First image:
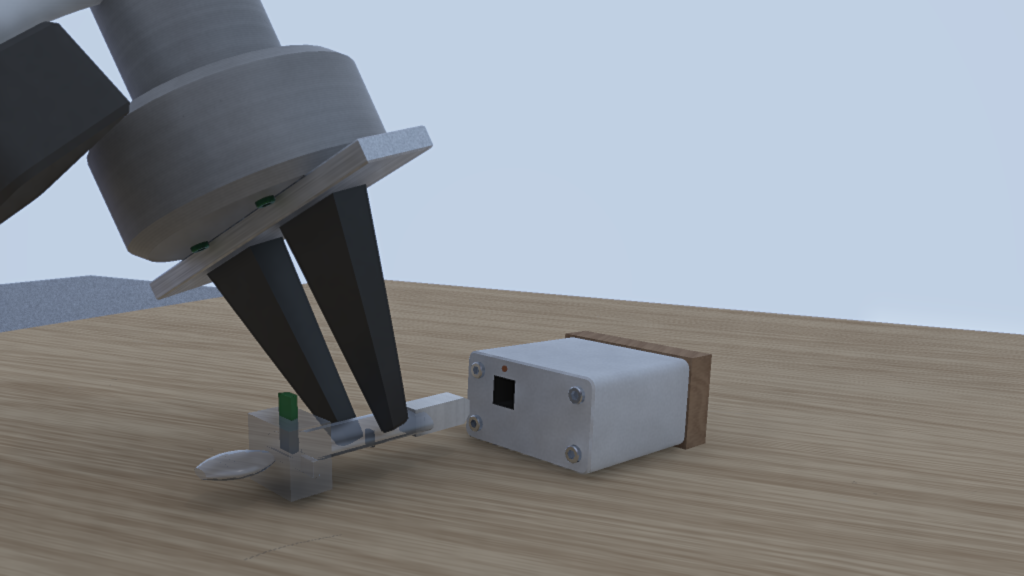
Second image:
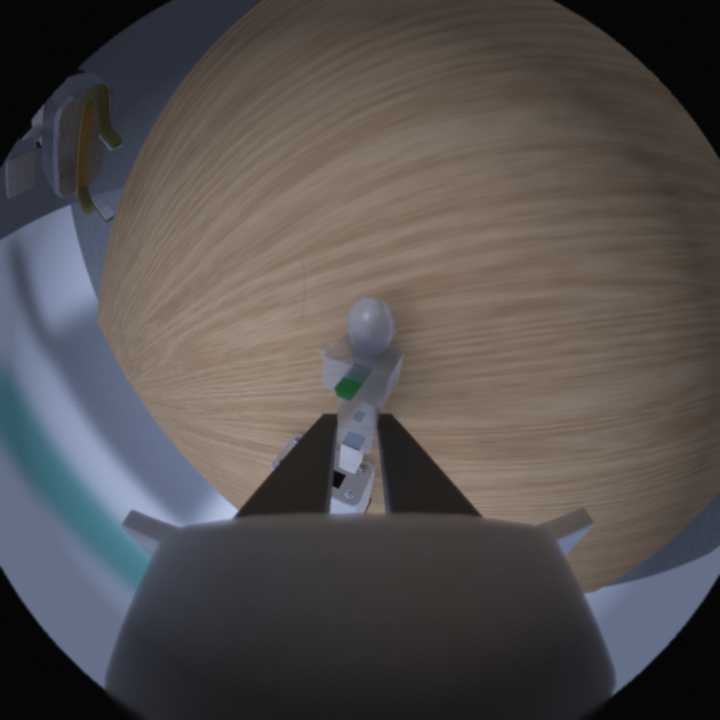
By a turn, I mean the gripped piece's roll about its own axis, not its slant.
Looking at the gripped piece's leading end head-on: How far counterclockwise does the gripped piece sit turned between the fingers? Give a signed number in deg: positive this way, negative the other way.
24
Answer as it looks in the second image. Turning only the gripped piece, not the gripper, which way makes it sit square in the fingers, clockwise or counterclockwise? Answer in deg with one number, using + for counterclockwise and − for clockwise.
24
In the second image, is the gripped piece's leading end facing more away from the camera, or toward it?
away
